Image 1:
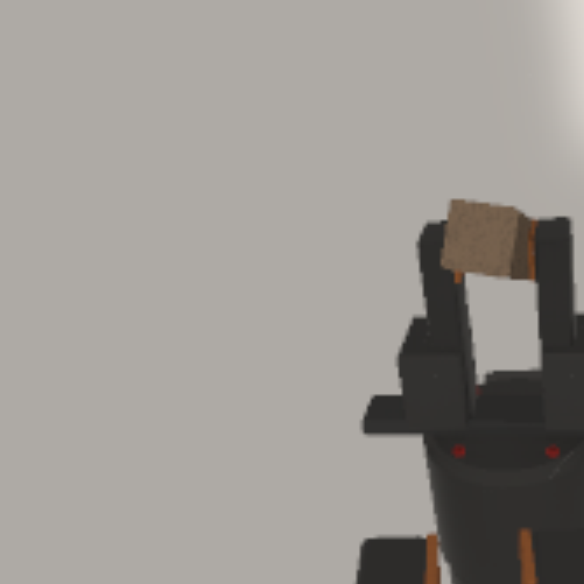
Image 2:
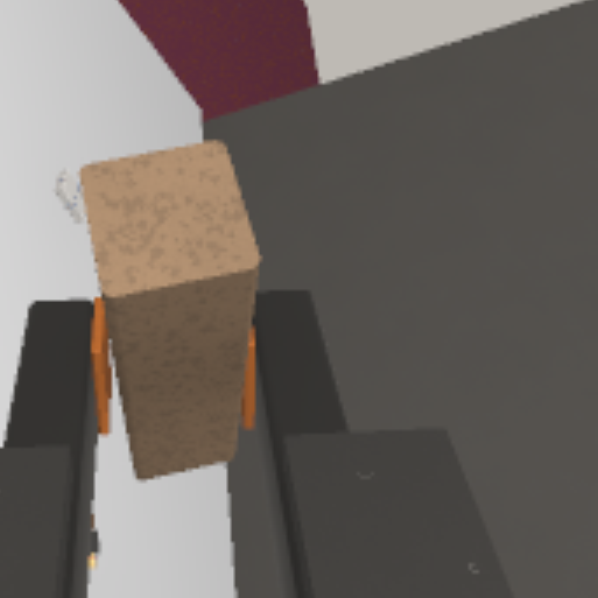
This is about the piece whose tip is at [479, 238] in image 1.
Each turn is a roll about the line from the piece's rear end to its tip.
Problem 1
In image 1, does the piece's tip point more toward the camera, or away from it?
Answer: toward

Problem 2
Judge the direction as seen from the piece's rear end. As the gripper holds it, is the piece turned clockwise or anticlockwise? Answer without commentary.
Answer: anticlockwise

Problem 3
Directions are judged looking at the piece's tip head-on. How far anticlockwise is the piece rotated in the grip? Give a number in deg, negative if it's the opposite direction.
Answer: -10
